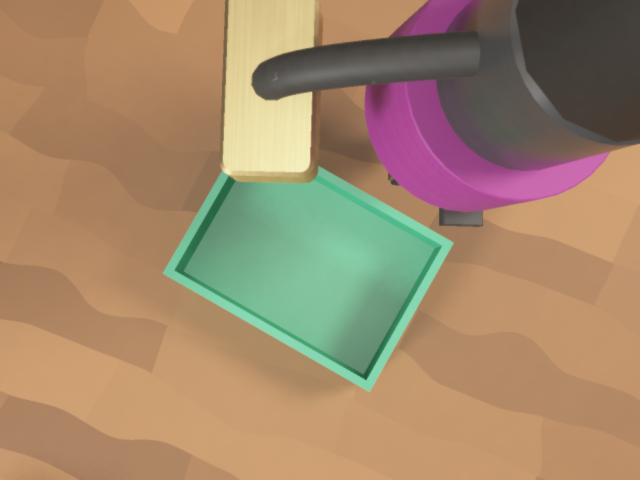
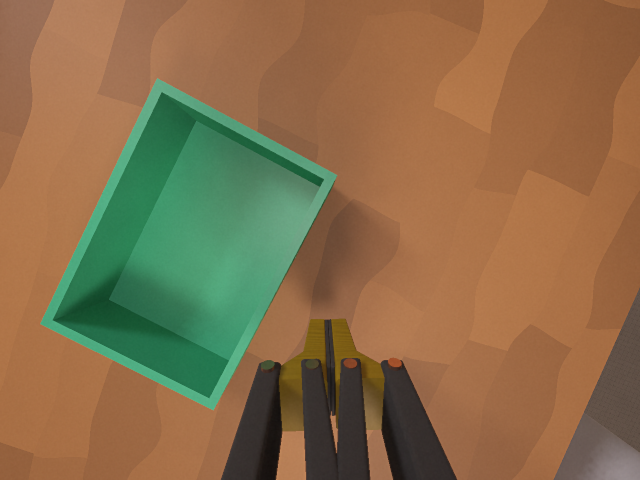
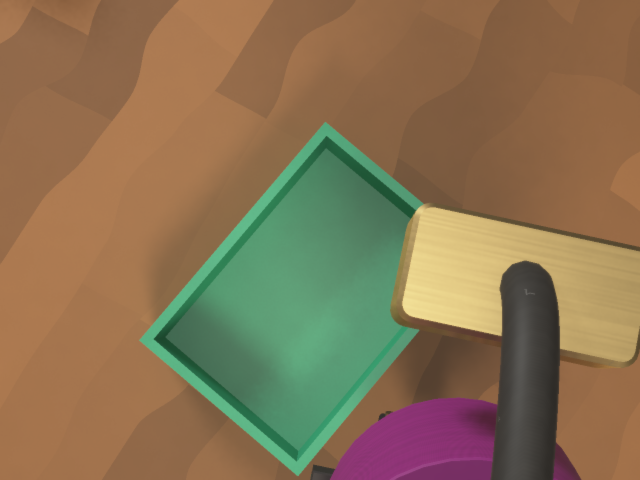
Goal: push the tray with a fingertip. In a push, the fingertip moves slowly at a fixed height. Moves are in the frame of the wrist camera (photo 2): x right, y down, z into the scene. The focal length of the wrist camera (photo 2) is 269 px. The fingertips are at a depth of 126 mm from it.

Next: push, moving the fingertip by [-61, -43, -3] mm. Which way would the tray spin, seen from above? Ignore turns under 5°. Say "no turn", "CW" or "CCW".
no turn

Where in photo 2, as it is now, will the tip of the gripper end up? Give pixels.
[195, 248]

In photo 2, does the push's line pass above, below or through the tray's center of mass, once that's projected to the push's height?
Through it
